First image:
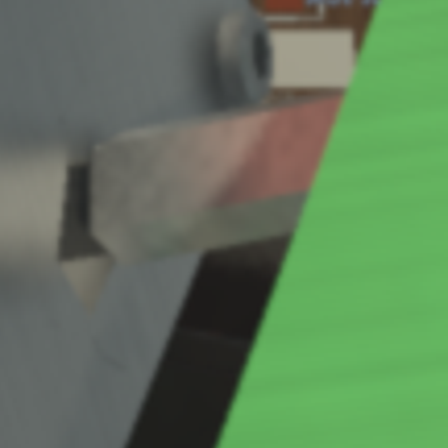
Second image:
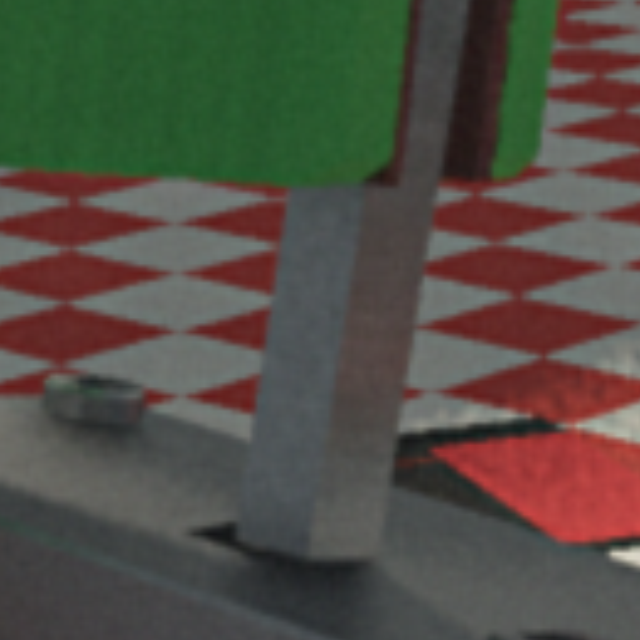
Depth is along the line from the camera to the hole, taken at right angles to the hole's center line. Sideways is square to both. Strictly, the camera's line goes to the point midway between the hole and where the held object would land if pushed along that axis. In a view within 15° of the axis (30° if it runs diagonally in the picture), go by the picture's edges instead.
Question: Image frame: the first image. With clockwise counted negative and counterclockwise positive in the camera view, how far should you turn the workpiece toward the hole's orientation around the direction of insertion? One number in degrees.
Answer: -11°
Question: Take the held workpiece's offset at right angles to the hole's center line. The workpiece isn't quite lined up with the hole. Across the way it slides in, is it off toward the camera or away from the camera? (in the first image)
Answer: away
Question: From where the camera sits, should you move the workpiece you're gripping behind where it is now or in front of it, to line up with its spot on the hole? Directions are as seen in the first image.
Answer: In front
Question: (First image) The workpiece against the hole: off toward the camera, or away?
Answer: away
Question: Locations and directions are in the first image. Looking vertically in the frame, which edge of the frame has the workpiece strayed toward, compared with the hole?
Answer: The top edge
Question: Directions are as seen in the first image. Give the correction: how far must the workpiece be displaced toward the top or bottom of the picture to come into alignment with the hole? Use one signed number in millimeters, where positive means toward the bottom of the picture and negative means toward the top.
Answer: +1.4 mm
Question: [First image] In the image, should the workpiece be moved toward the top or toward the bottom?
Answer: Bottom
